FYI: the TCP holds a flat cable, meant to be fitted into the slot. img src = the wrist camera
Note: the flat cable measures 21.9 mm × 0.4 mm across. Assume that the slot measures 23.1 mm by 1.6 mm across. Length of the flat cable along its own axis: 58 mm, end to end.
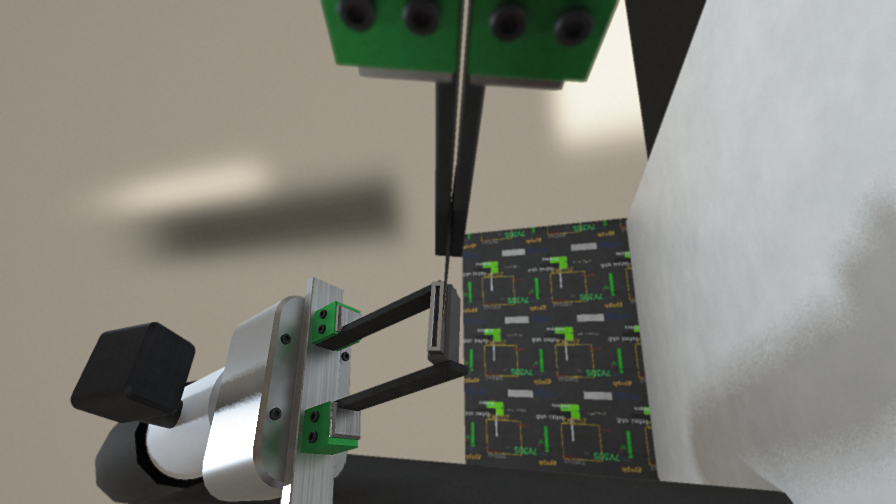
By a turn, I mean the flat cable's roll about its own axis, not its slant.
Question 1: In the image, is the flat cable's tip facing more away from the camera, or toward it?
away
